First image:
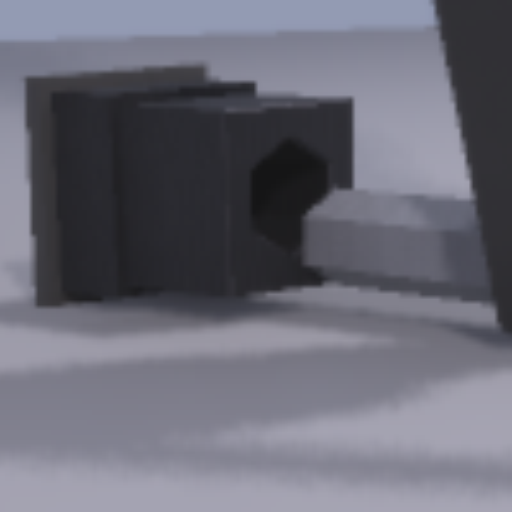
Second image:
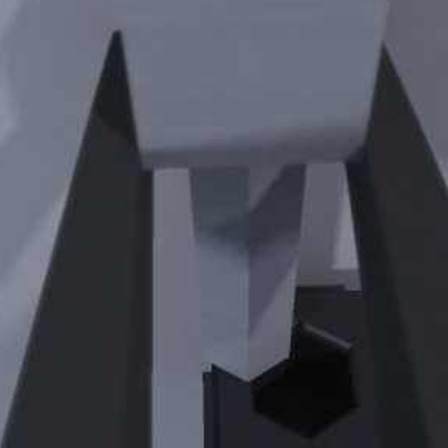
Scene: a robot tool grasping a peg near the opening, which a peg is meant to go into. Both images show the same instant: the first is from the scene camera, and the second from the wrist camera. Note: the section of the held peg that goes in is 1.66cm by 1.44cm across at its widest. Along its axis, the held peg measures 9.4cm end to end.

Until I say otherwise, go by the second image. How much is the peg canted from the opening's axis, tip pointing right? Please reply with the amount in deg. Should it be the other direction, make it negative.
-0.8
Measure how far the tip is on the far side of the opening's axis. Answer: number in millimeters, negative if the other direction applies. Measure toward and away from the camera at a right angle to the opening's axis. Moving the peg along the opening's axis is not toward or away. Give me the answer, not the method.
6.5
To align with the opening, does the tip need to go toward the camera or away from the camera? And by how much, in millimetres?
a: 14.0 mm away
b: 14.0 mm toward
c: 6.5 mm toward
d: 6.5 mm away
c
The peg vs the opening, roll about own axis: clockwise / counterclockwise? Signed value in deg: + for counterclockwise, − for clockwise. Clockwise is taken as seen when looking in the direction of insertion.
0.0
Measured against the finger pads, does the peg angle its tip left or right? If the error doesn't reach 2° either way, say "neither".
neither
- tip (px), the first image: (336, 236)
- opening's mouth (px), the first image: (292, 197)
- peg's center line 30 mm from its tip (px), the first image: (455, 249)
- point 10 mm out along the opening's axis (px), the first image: (331, 200)
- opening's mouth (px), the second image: (302, 376)
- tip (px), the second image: (245, 335)
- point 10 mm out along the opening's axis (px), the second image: (304, 351)
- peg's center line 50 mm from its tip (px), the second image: (245, 165)
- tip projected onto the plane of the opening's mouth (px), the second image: (245, 336)
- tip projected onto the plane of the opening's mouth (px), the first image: (335, 236)
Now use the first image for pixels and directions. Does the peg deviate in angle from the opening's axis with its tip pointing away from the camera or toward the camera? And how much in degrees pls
away, 0.7°
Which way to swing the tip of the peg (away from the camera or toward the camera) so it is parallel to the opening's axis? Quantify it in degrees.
toward, 0.7°
